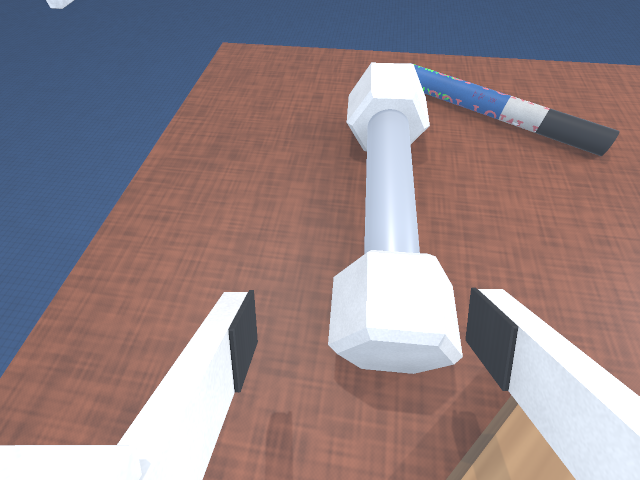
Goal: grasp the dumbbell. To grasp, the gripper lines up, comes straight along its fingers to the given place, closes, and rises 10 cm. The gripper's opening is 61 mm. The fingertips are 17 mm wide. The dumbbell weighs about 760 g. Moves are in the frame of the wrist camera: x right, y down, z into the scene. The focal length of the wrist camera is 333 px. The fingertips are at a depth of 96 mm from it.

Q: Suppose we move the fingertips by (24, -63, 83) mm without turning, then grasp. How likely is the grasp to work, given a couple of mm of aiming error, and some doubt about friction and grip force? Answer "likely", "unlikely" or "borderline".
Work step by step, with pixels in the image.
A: Open fingertips: (329, 163) and (443, 161)
Their height above the table: 22 mm
Way in: clear.
The fingers overlap it by 27 mm from their tips.
Width at the pads: 24 mm
Once gripped, the pads press on it about 5° from head-on.
Weight: about 760 g
Center of mass: (389, 188)
The pads can hold that.
Answer: likely
